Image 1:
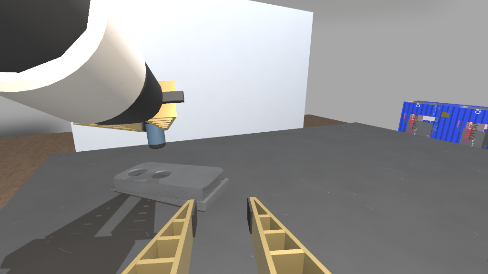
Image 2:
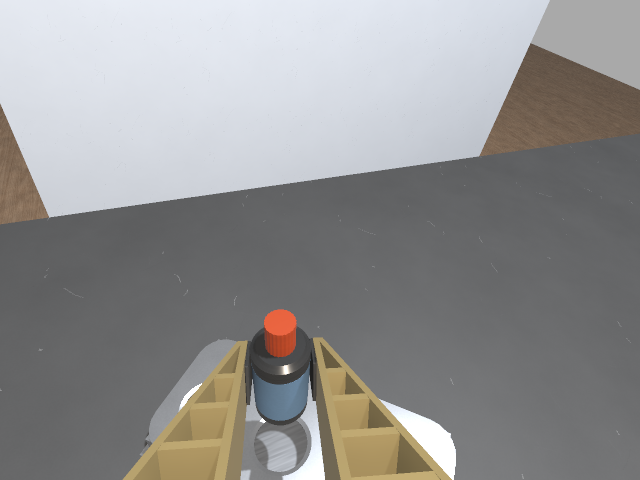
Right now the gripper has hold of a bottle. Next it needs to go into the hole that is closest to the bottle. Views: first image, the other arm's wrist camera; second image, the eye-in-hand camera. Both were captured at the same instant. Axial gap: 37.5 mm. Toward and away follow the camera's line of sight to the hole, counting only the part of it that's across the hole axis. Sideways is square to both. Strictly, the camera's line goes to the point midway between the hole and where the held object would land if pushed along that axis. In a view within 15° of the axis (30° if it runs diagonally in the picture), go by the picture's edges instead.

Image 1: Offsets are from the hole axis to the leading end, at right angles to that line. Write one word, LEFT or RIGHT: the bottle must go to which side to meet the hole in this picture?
LEFT

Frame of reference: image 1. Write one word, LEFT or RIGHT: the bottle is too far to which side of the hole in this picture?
RIGHT

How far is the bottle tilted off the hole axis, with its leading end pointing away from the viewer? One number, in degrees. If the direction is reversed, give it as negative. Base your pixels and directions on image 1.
0

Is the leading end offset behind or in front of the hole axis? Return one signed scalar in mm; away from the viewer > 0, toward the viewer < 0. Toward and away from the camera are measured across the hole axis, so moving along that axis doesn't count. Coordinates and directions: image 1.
0

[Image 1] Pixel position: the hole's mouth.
(161, 174)

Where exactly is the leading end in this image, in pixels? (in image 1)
(157, 147)

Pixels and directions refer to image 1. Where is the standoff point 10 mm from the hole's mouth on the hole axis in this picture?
(160, 167)

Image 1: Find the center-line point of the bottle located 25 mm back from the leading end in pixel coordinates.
(154, 128)

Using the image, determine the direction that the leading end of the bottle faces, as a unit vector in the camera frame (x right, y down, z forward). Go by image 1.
[0.05, 0.97, 0.23]

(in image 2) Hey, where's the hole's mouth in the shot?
(280, 441)

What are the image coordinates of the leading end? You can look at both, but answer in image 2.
(281, 401)

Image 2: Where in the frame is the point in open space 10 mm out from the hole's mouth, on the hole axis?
(280, 432)

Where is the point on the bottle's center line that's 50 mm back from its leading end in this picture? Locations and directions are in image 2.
(280, 326)

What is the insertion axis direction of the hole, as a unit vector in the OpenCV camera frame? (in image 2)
[-0.05, 0.77, 0.64]

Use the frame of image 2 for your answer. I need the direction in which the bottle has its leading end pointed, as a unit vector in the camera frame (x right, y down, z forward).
[-0.05, 0.77, 0.64]

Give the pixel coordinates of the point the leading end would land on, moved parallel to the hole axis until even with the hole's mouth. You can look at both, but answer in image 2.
(282, 440)

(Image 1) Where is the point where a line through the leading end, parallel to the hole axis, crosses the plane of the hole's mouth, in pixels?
(161, 174)
